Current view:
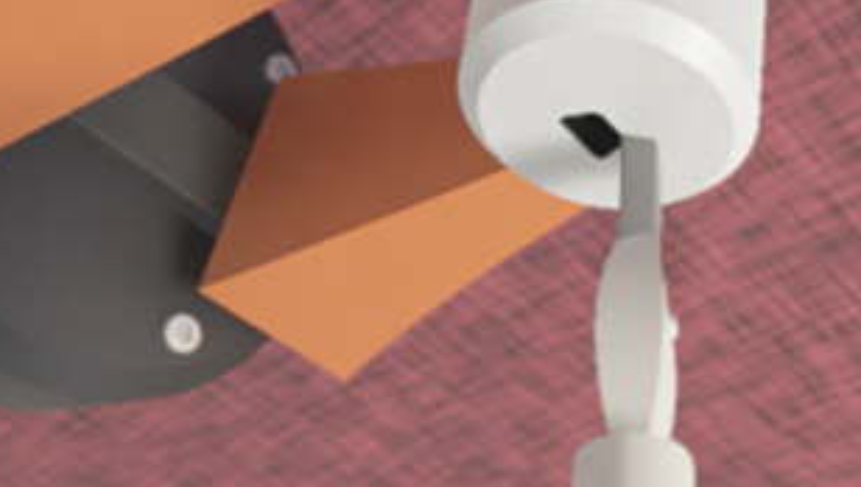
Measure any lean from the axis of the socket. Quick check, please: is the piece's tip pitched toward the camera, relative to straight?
No
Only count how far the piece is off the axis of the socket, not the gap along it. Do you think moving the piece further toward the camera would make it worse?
No
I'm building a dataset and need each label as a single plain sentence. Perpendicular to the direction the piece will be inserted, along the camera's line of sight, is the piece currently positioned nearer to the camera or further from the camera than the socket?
It is positioned further from the camera.
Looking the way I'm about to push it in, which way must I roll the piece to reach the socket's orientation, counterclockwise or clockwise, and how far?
Counterclockwise, 28.9°.
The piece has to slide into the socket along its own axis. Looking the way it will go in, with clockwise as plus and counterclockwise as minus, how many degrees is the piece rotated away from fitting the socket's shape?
+28.9°
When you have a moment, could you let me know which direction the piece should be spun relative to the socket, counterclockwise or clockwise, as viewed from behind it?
Counterclockwise
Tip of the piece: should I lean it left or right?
Right.
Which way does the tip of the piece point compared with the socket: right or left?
Left
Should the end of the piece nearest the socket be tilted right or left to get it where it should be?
right
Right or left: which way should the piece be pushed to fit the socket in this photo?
It should be pushed to the left.
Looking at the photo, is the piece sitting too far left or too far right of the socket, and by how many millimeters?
Too far right, 4.2 mm
